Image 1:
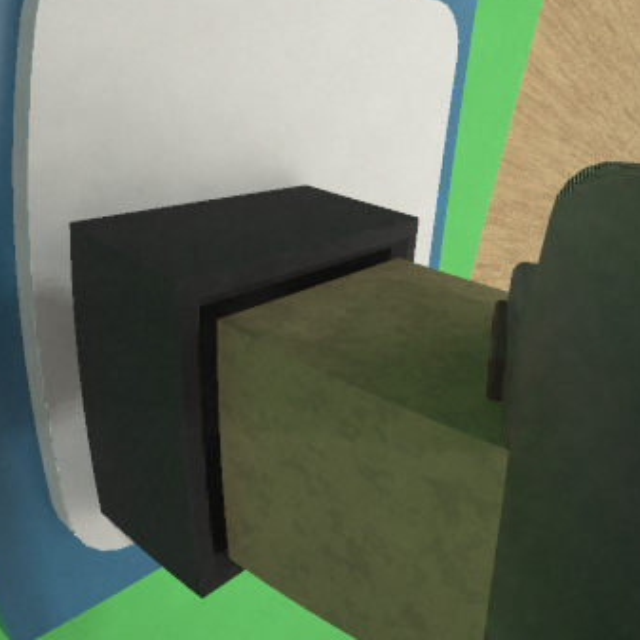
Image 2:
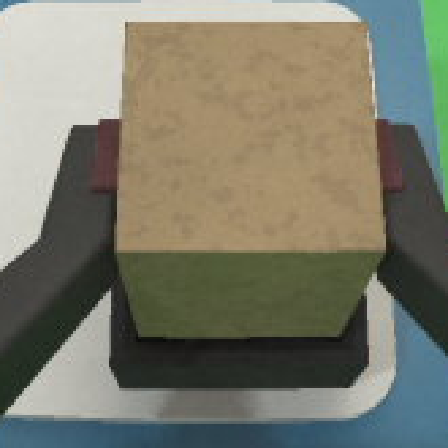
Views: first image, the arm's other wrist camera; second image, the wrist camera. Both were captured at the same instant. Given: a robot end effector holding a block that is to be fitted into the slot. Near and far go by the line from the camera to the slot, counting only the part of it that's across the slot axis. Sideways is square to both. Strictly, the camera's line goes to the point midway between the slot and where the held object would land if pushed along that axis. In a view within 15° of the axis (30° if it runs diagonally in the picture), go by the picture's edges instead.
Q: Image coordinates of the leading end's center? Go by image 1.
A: (313, 402)
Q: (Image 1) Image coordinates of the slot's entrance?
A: (313, 401)
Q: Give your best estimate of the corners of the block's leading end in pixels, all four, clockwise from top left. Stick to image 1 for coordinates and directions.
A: (215, 318), (397, 257), (378, 453), (227, 557)
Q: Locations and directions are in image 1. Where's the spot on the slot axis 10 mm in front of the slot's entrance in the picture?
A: (365, 426)
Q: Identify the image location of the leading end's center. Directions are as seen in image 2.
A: (238, 243)
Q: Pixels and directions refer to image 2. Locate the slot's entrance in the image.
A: (238, 242)
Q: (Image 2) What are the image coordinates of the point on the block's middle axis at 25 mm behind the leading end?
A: (242, 196)
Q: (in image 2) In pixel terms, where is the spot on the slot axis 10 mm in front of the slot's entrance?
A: (240, 225)
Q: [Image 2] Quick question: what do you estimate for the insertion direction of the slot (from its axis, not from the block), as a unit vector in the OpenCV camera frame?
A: [0.00, 0.46, 0.89]
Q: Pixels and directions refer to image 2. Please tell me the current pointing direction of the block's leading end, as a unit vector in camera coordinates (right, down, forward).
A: [0.00, 0.47, 0.88]
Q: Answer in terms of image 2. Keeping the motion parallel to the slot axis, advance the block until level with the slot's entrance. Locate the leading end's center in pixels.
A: (238, 244)
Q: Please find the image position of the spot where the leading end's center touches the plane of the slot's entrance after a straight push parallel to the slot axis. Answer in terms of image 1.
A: (312, 401)
